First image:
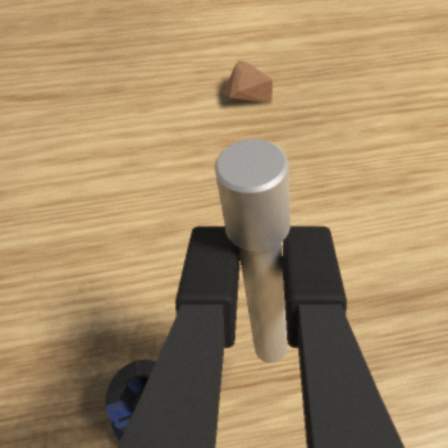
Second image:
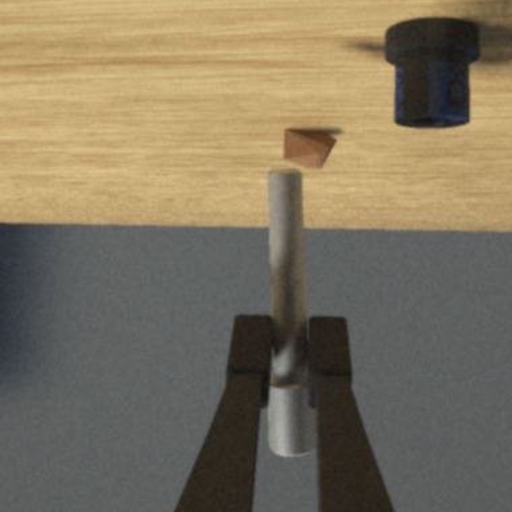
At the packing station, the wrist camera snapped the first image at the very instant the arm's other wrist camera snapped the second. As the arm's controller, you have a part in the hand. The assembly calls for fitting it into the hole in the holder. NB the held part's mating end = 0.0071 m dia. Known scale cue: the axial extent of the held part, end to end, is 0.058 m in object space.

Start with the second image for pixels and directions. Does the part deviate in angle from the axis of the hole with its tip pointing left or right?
left

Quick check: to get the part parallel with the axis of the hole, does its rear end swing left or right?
left

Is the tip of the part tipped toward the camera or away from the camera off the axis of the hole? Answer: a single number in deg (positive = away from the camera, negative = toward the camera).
-8

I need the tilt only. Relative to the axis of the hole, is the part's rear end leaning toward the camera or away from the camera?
away

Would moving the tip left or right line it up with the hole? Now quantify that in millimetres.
30 mm right

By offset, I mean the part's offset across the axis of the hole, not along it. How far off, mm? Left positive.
30 mm

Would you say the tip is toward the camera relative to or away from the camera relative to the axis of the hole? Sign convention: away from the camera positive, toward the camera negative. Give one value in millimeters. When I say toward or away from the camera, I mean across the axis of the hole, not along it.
+5

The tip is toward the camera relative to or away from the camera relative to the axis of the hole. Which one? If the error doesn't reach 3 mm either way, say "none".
away
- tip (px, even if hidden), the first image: (271,347)
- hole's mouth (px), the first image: (139,394)
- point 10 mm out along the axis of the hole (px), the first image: (130,383)
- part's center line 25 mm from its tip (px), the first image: (264,287)
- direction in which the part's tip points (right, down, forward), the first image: [0.06, 0.73, 0.69]
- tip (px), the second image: (284,168)
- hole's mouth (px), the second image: (431,121)
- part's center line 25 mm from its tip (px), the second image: (288,289)
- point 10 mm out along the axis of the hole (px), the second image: (431,171)
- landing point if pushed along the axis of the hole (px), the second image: (286,124)
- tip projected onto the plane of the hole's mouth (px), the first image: (270,359)

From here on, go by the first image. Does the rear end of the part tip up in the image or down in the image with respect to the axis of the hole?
up

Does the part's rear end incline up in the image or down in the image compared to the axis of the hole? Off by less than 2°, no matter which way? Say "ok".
up
